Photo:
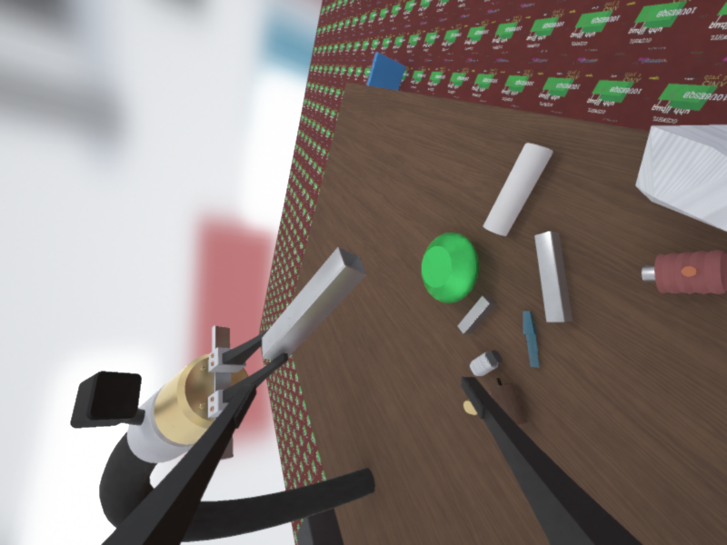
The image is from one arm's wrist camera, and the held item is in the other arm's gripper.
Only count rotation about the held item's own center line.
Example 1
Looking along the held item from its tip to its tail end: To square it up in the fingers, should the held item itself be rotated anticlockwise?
yes

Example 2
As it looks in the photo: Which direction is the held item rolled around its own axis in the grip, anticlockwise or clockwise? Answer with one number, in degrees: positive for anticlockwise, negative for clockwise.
-7.1
